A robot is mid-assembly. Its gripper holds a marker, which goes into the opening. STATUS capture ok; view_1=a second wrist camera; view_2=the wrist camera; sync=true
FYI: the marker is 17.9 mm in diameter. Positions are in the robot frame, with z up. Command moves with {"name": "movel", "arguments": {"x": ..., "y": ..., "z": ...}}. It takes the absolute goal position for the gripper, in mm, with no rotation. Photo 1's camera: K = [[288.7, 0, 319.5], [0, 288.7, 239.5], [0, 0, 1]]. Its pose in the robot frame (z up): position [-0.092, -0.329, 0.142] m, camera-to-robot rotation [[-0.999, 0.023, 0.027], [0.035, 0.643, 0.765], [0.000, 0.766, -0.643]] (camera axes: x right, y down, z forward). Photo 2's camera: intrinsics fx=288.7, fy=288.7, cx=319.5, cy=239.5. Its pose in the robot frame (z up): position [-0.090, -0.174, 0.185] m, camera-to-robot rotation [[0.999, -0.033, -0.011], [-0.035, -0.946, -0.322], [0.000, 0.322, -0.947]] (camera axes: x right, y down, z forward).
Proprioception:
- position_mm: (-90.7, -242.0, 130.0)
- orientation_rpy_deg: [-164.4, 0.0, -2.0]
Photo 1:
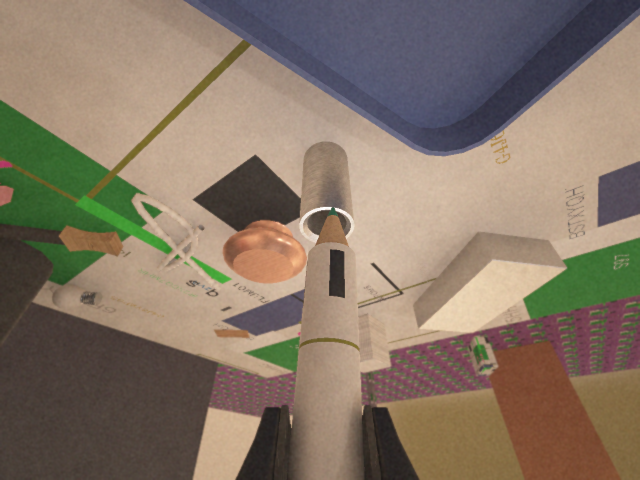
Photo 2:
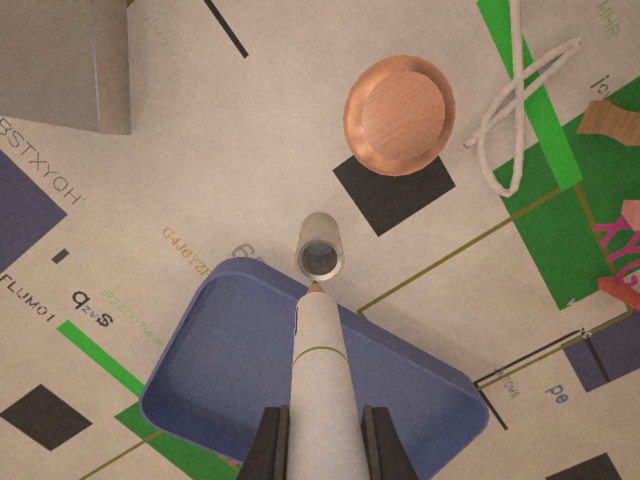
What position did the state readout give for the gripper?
(-90.7, -242.0, 130.0)
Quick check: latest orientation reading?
[-164.4, 0.0, -2.0]
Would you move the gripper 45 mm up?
{"name": "movel", "arguments": {"x": -90.7, "y": -242.0, "z": 175.0}}
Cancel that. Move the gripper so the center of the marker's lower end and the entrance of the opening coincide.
{"name": "movel", "arguments": {"x": -87.9, "y": -230.2, "z": 129.8}}
